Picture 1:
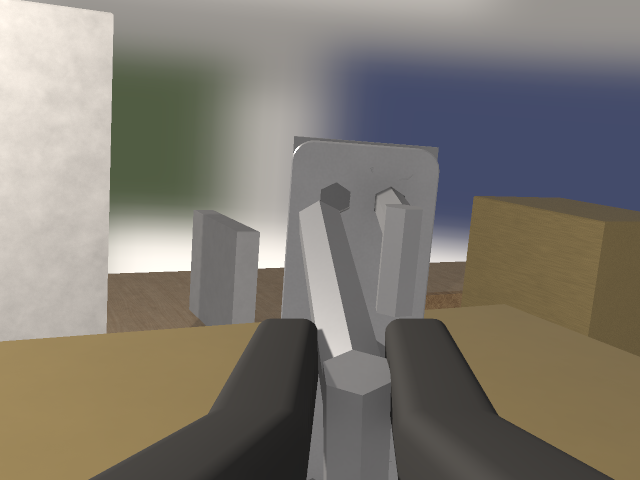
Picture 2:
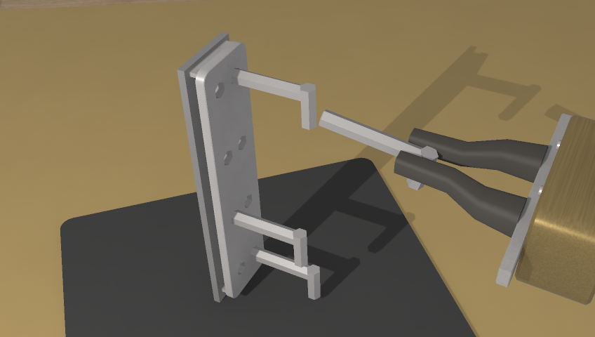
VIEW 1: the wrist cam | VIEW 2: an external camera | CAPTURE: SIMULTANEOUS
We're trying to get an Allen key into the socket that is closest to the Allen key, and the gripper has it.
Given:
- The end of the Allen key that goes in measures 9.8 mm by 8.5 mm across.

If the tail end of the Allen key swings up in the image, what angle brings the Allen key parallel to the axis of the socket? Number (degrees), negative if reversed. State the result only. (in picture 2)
+7

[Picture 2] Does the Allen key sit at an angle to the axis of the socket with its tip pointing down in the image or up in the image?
Up

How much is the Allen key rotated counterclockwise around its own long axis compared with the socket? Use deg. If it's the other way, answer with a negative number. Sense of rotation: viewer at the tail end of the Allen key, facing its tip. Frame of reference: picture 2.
+5

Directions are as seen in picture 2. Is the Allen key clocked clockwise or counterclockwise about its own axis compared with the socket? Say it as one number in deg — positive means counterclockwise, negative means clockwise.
+5

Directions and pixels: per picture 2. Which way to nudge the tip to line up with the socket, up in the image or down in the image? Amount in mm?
0 mm

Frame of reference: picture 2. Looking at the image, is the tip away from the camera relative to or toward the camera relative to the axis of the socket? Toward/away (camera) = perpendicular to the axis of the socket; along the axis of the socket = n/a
Toward

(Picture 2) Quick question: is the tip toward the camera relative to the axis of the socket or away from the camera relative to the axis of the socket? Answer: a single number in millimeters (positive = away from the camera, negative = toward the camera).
-3

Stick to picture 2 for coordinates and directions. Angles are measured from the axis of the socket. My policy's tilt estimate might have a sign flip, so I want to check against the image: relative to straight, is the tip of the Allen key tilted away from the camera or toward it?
The tip is tilted toward the camera.

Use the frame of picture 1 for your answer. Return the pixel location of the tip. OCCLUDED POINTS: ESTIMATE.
[319, 220]

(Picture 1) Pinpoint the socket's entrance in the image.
[335, 199]

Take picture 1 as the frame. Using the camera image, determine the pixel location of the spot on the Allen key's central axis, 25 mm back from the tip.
[330, 277]

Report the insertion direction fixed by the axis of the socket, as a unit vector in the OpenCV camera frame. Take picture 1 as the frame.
[0.04, -0.17, 0.98]

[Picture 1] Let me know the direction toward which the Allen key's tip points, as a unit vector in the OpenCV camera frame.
[-0.08, -0.43, 0.90]

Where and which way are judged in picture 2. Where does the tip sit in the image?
[321, 117]

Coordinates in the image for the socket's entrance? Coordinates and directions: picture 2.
[220, 90]

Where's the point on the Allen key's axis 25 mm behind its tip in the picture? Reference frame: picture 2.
[365, 134]

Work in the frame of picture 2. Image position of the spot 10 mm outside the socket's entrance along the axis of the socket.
[235, 94]

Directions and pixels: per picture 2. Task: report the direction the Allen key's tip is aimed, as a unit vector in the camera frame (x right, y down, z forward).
[-0.92, -0.38, 0.10]

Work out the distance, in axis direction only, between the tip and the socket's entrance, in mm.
66

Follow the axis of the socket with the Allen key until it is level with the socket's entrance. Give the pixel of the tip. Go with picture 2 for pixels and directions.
[217, 88]

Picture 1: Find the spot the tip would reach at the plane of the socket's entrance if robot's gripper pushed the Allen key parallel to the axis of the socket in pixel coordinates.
[327, 190]

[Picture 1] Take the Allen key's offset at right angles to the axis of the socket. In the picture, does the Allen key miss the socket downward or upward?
It misses upward in the picture.
